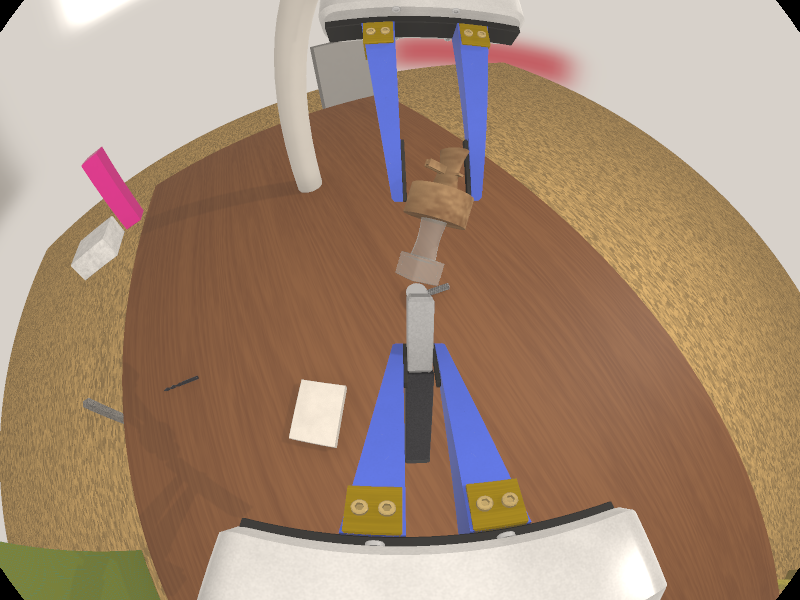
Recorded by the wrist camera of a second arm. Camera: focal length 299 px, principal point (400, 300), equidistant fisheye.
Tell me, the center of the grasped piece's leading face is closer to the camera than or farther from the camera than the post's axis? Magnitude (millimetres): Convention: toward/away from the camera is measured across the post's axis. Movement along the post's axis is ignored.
Hard to tell from this view: probably between 0.0 mm and 12.0 mm farther. A closer look or another angle would help.
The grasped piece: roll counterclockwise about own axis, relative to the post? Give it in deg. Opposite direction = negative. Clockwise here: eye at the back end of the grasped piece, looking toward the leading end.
31
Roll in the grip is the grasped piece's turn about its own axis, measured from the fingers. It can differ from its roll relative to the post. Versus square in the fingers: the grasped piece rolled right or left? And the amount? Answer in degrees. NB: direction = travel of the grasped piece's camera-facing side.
right, 31 deg
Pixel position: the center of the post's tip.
(420, 295)
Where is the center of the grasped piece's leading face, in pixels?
(416, 279)
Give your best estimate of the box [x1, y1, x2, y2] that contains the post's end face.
[408, 292, 432, 297]
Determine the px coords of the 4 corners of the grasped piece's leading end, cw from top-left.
(394, 272), (419, 277), (438, 286), (412, 281)
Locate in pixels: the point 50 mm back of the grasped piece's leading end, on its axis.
(443, 189)
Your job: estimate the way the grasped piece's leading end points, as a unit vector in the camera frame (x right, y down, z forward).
[-0.28, 0.94, 0.20]
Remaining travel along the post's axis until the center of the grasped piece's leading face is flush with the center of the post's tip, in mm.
7.7 mm
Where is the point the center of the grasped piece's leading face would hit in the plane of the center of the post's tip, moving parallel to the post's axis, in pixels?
(416, 293)
